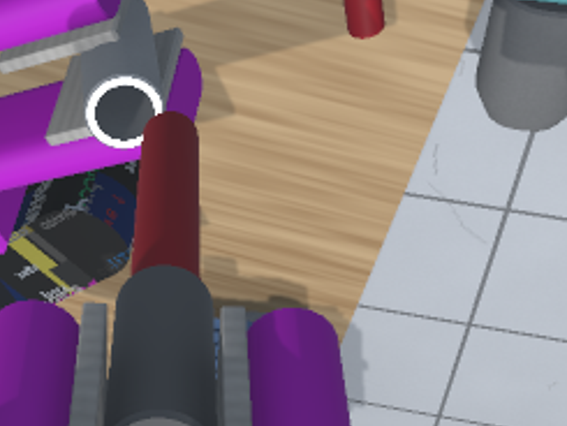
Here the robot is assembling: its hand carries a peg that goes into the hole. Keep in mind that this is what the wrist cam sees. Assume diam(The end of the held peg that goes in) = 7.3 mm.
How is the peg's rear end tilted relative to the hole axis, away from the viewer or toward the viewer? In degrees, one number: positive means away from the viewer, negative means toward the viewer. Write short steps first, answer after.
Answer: If it were straight, the peg would be seen about 28° from end-on
It's seen about 21° from end-on
Its rear end leans 28 - 21 = 7° toward the viewer, so its tip points away from the viewer
Answer: -7
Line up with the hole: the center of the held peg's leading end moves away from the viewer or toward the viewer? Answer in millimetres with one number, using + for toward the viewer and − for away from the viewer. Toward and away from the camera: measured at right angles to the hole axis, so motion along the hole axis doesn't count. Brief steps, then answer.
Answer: Tip at (170, 138), hole at (124, 113)
Gap along the axis ≈ 11.7 mm
Pushed straight in, it lands at (163, 97)
Its miss has a component of 9.6 px toward the viewer
Scale that way ≈ 6.76 px/mm
Offset = 9.6 / 6.76 = 1.4 mm
Answer: -1.4
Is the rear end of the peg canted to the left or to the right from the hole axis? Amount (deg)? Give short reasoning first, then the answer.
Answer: Tip at (170, 138)
50 mm back along its center line: (163, 329)
If it were straight, that would be at (209, 375)
The difference has a component of 39.5 px to the left
At about 10.19 px/mm, that's 39.5 / 10.19 = 3.9 mm
Its rear end leans asin(3.9 / 50) = 4° that way, so its tip points to the right
Answer: 4° left
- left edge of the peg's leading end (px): (142, 141)
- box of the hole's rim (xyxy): [94, 85, 154, 140]
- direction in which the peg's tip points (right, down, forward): [0.03, -0.56, 0.83]
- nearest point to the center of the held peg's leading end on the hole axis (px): (129, 154)
